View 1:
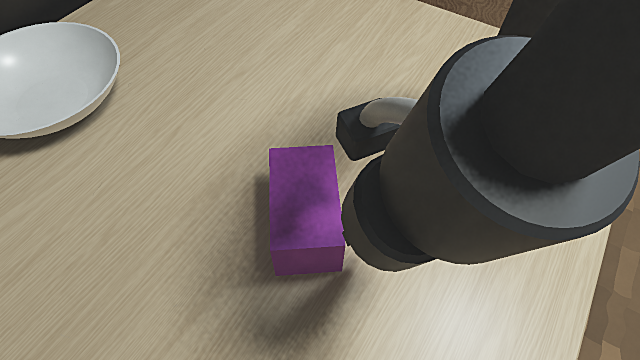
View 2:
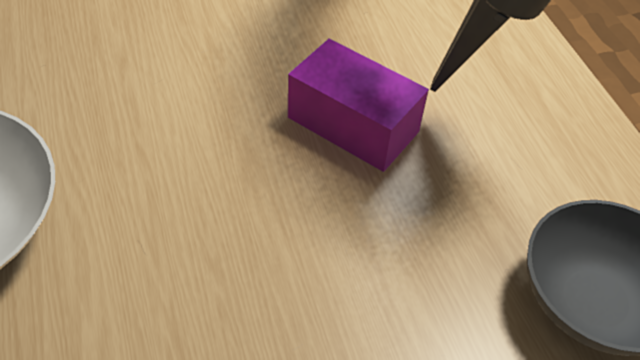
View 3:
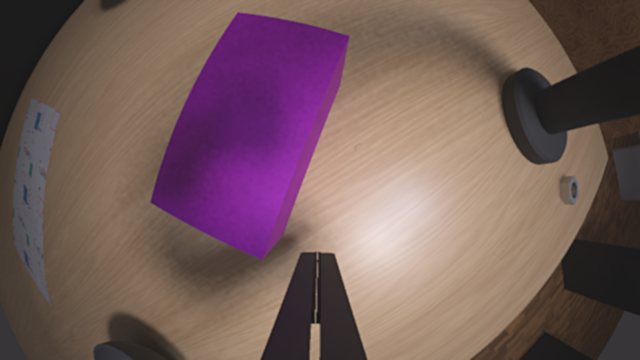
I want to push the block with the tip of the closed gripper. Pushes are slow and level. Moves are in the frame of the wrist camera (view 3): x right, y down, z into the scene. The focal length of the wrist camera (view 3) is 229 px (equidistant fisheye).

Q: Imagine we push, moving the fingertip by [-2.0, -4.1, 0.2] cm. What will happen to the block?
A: It slides, and turns clockwise by about 10° (seen from above).
